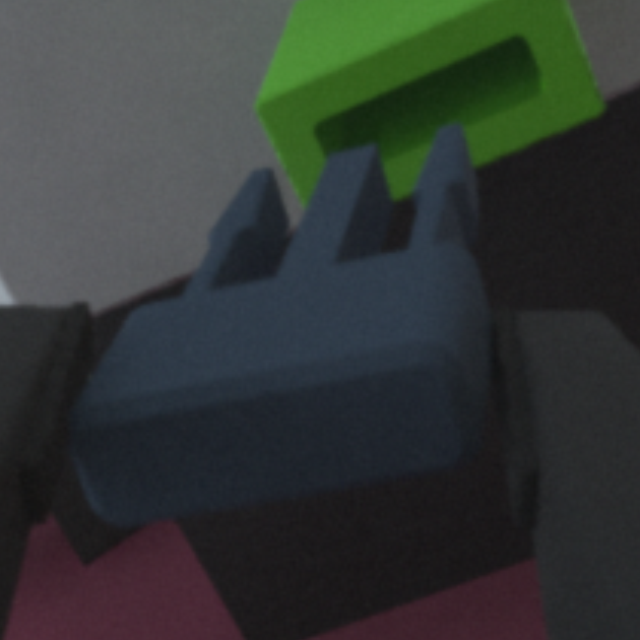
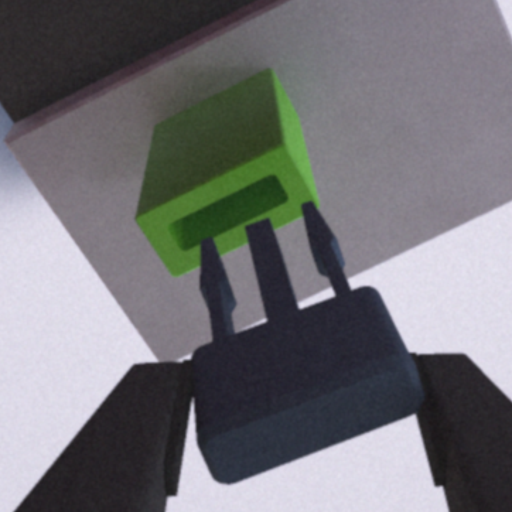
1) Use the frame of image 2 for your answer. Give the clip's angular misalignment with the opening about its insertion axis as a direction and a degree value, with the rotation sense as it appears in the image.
clockwise 9 deg
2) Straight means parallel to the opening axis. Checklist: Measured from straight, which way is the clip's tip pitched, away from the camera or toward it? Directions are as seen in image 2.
The tip is pitched 2° away from the camera.
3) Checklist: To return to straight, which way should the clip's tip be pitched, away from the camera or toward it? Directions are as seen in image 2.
The tip should be pitched 2° toward the camera.
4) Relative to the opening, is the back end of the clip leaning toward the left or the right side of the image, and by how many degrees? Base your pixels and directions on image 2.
Toward the right side, 5 degrees
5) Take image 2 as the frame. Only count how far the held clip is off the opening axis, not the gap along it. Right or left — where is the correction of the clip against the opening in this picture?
Left
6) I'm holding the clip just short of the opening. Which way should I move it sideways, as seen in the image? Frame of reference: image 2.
Left.
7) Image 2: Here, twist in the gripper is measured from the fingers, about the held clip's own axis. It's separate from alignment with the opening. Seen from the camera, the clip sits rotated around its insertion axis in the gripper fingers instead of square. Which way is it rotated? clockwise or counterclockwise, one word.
counterclockwise
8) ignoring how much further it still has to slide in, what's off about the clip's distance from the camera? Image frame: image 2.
it's too close
